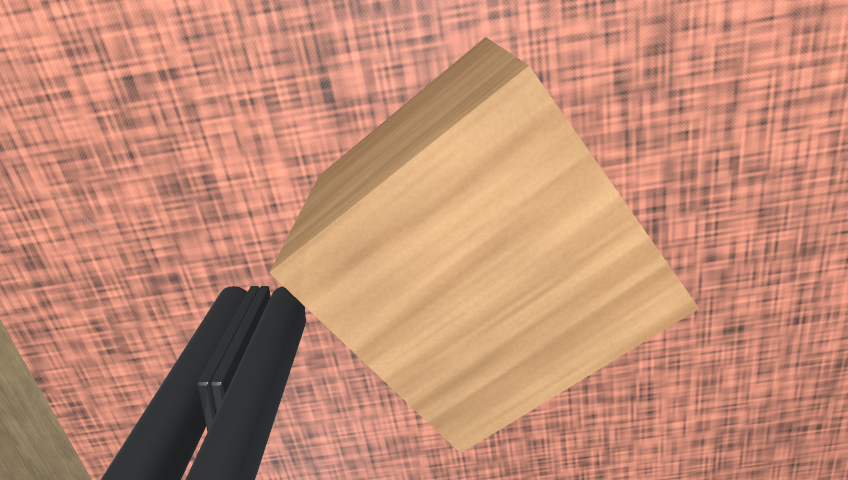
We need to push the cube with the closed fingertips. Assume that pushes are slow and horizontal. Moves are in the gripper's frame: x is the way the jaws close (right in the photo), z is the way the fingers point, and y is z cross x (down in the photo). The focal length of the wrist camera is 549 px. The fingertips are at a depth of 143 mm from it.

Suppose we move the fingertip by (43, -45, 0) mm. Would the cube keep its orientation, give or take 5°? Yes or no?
No
